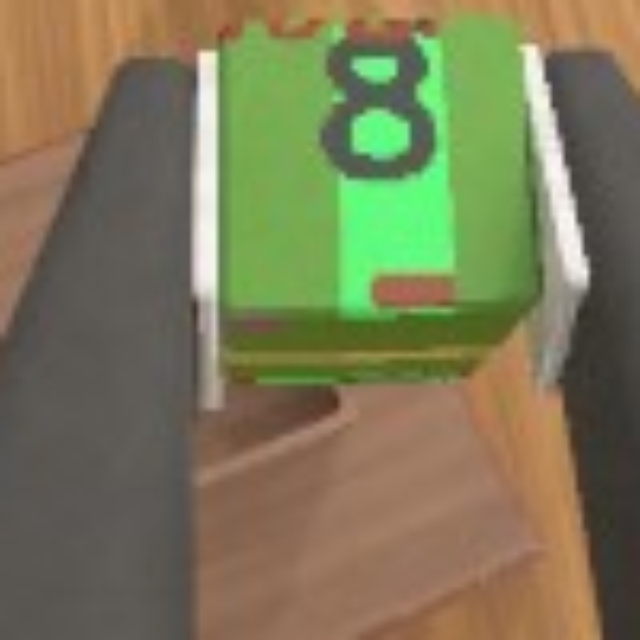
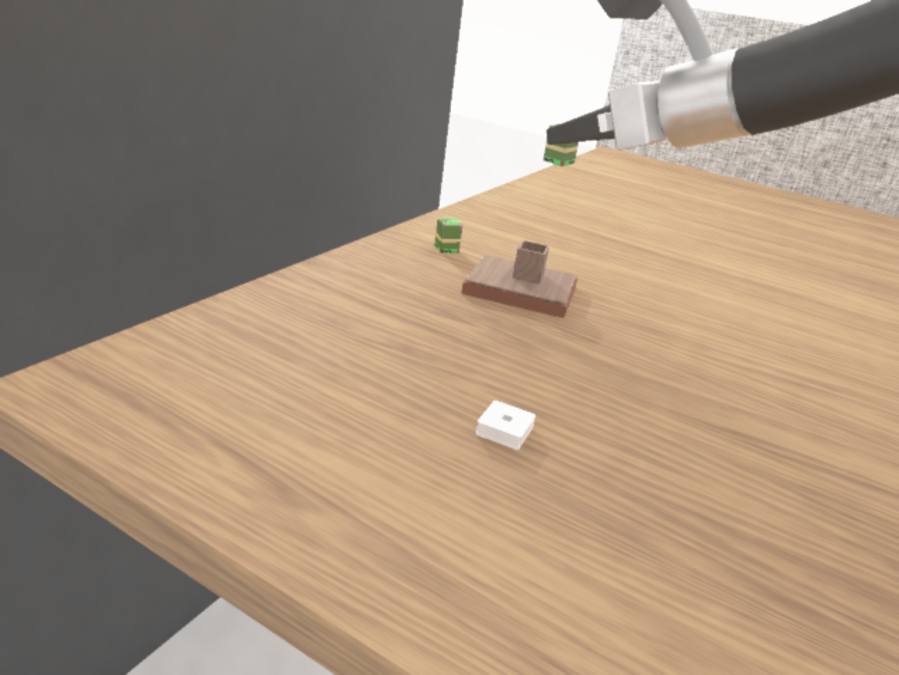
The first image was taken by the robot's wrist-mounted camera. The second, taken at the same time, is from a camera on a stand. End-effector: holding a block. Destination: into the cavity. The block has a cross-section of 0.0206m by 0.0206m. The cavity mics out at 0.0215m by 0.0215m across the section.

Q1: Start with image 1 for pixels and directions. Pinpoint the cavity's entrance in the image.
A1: x=235, y=370
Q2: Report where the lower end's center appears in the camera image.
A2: x=347, y=264
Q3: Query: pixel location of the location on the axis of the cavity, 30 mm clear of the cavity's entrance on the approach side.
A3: x=237, y=328
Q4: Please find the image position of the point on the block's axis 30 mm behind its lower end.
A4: x=378, y=160
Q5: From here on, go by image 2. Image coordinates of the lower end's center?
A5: x=558, y=162
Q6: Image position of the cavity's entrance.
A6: x=533, y=246
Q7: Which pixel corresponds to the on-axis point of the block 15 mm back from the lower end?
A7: x=562, y=144
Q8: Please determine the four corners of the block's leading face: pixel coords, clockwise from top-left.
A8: x=542, y=160, x=555, y=158, x=574, y=163, x=562, y=166
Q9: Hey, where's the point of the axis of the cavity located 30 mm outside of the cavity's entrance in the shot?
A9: x=539, y=214
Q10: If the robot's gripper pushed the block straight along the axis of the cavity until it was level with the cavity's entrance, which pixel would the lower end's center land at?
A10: x=542, y=246
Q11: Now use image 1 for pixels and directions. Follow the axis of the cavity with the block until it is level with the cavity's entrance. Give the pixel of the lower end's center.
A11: x=303, y=395
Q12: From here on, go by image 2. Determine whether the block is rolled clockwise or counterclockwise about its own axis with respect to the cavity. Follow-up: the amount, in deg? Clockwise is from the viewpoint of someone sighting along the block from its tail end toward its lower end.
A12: Clockwise, 23°
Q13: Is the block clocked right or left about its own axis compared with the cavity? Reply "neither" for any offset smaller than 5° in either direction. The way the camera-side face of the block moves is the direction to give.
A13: Left
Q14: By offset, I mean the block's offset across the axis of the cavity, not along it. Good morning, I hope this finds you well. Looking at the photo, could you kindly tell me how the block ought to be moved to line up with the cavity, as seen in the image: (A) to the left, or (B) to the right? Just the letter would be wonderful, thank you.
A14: A
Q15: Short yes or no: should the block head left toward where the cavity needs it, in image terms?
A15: Yes
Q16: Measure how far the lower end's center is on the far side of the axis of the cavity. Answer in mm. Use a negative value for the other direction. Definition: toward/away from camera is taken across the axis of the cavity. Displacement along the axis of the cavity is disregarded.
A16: 5.8
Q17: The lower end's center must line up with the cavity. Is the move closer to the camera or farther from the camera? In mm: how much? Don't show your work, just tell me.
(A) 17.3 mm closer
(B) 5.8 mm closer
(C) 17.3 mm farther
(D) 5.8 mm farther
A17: B
